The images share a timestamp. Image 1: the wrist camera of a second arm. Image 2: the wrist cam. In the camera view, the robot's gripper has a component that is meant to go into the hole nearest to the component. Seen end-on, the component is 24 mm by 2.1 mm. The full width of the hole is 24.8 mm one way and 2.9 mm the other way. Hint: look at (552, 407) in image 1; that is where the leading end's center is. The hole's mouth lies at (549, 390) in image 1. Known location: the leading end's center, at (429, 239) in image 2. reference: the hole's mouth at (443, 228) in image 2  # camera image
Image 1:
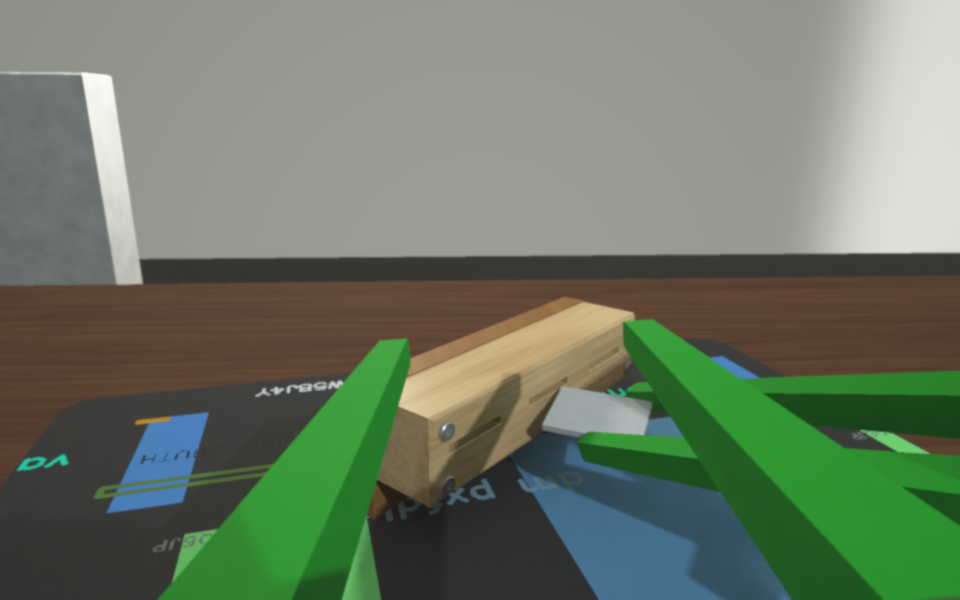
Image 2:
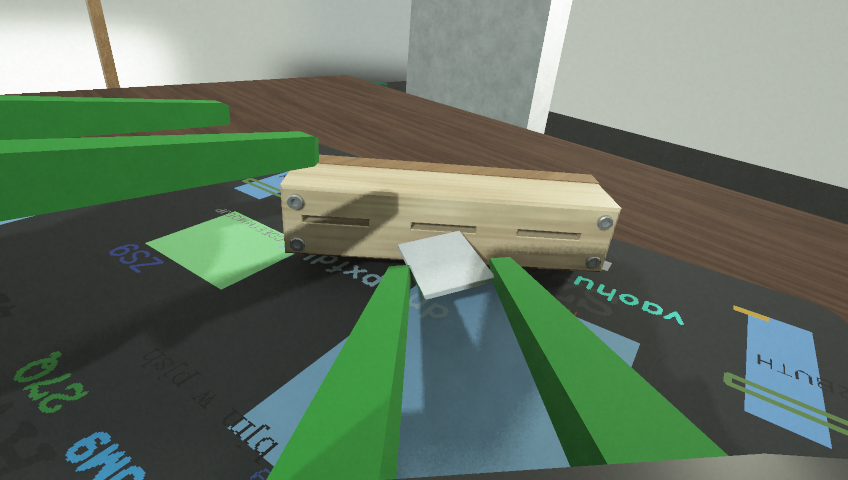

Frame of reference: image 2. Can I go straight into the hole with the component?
No. Swing the component's back end 16° left and 3° towards the camera, pivoting on its leading end. Turn it 9° clockwise, as seen from its back end. Move the component 5.9 mm right and 1.7 mm towards the camera. Then guide it straight in.

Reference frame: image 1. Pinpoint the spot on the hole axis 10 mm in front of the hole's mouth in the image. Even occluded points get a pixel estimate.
(574, 398)

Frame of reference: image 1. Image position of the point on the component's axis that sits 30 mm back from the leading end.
(640, 423)

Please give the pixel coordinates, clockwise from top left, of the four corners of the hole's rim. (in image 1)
(529, 398), (568, 376), (567, 383), (529, 406)

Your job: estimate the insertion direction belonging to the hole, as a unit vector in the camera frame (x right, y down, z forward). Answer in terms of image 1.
[-0.77, -0.18, 0.60]

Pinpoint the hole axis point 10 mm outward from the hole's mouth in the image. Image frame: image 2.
(445, 240)

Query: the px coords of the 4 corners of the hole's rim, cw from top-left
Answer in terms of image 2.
(411, 222), (476, 227), (475, 233), (410, 229)

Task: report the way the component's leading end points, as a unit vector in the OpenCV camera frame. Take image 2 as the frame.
[-0.30, -0.48, 0.82]

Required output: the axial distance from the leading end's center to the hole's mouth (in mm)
4.8 mm

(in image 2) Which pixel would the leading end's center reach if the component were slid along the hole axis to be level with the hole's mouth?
(428, 233)

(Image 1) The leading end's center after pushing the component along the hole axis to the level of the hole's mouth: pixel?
(540, 403)
